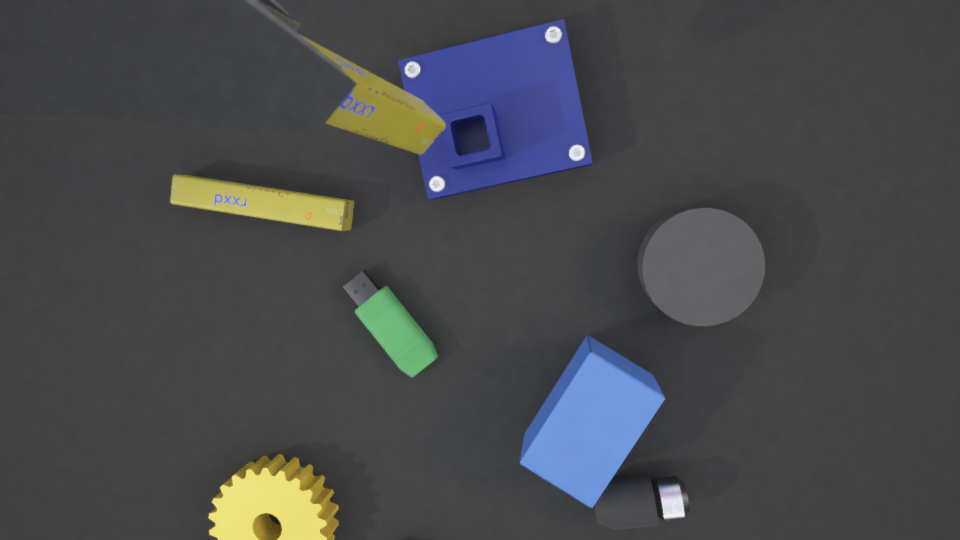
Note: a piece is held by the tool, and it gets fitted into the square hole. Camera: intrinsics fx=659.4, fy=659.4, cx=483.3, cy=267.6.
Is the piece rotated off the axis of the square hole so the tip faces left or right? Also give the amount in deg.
Right, 10.8°
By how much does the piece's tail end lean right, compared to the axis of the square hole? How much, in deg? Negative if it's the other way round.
-10.8
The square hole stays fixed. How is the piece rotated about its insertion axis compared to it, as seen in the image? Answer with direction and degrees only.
counterclockwise 34.2 degrees
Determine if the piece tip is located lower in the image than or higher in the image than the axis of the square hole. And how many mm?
Lower, 1.9 mm
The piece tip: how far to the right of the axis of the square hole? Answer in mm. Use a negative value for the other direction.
-10.1
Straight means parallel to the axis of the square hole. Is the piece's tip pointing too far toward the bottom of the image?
Yes
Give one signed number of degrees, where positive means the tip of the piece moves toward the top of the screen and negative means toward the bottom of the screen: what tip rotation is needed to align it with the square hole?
3.3
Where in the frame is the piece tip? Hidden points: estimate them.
(420, 127)
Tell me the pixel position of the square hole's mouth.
(469, 135)
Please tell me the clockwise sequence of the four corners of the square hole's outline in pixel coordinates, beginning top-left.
(448, 121), (483, 113), (490, 148), (456, 156)
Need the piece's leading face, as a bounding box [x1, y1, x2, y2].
[393, 97, 447, 156]
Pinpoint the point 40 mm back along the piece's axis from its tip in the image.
(362, 101)
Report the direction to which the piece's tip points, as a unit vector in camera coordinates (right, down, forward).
[0.30, -0.03, 0.95]
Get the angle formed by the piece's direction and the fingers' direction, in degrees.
0.0°
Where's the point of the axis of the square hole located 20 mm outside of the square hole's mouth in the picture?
(462, 129)
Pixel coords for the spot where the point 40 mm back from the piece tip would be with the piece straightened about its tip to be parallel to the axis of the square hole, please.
(388, 109)
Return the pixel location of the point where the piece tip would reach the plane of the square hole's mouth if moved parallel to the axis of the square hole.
(444, 140)
